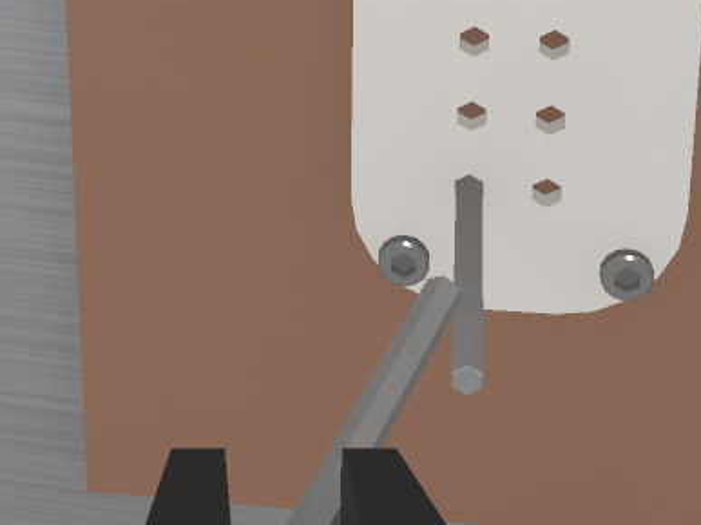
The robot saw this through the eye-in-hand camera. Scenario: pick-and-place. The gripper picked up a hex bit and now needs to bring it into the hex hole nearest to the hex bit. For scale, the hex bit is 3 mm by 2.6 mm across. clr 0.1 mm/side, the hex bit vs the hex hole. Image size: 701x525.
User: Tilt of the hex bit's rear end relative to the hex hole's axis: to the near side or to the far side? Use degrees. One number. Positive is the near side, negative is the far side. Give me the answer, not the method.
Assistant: -8
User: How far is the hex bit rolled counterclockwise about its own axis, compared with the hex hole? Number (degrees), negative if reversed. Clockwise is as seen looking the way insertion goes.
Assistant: -1
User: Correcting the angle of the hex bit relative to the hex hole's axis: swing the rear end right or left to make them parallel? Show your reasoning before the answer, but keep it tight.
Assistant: Tip at (444, 289)
20 mm back along its center line: (344, 467)
If it were straight, that would be at (439, 452)
The difference has a component of 95.6 px left
At about 15.08 px/mm, that's 95.6 / 15.08 = 6.3 mm
Its rear end leans asin(6.3 / 20) = 18° that way, so its tip points right
So: Right
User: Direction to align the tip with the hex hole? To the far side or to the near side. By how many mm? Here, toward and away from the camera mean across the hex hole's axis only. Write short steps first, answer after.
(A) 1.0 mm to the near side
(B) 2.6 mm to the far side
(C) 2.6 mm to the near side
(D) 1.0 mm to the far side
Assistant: Tip at (444, 289), hex hole at (474, 41)
Gap along the axis ≈ 43.5 mm
Pushed straight in, it lands at (451, 50)
Its miss has a component of 9.4 px to the far side
Scale that way ≈ 9.34 px/mm
Offset = 9.4 / 9.34 = 1.0 mm
So: A
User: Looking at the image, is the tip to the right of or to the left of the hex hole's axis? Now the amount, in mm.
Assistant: Left, 2.2 mm
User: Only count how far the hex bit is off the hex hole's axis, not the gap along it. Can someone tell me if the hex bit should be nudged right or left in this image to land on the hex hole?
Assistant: It should be nudged right.
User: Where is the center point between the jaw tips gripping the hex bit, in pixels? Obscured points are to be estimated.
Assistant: (281, 518)
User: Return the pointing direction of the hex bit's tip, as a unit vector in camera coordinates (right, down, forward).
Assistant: [0.46, -0.43, 0.78]
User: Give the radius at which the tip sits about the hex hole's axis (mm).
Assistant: 2.4 mm
